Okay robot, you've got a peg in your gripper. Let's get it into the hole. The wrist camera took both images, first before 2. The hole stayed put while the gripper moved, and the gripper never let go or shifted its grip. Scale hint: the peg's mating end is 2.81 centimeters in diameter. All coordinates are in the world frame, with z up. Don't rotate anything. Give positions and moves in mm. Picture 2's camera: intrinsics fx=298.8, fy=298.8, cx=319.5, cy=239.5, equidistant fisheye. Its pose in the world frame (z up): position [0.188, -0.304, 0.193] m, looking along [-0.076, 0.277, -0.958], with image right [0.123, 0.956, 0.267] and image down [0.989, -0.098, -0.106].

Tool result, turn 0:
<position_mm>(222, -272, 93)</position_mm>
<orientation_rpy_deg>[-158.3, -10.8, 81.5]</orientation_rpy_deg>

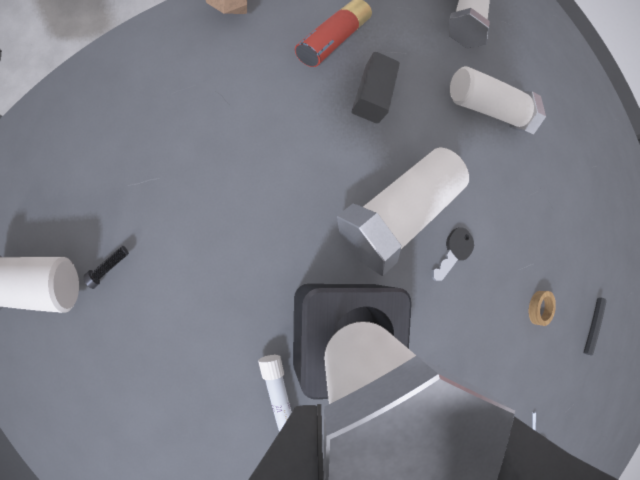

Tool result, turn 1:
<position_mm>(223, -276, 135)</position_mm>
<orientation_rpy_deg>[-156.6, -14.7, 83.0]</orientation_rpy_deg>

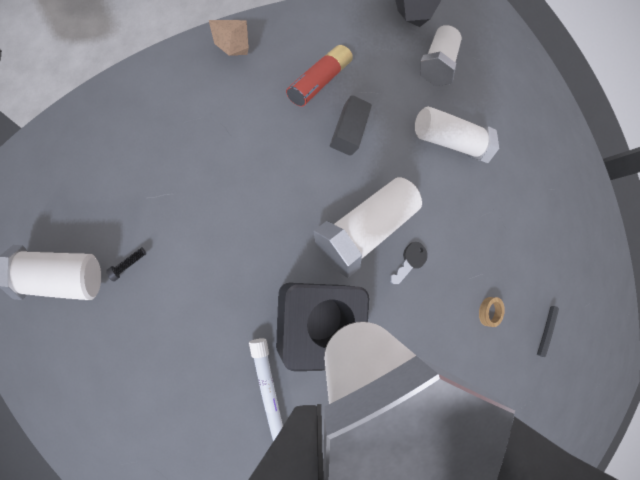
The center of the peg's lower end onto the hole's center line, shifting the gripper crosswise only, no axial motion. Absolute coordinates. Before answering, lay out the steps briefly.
Now at (223, -276, 135)
Move by (-2, 7, 0)
x: 223 - 2 = 221
y: -276 + 7 = -269
z: 135 + 0 = 135
Final answer: (221, -269, 135)
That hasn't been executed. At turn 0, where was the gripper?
(222, -272, 93)
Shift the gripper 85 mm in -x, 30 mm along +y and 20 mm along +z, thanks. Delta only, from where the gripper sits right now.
(-85, 30, 20)
